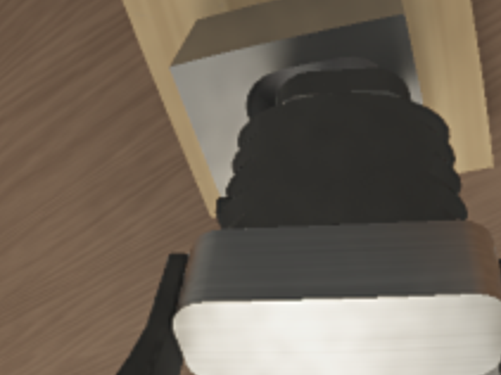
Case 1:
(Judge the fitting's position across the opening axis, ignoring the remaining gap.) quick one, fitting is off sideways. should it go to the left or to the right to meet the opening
to the left
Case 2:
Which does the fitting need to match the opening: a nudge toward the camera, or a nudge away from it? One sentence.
It needs a nudge away from the camera.
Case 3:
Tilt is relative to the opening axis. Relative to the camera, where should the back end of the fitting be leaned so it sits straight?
Toward the camera
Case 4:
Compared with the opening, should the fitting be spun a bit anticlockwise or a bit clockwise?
anticlockwise
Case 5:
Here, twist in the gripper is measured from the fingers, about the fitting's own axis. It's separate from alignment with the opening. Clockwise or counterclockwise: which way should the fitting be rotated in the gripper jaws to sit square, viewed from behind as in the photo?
Clockwise
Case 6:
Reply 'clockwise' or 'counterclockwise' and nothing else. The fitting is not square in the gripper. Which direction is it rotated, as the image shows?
counterclockwise
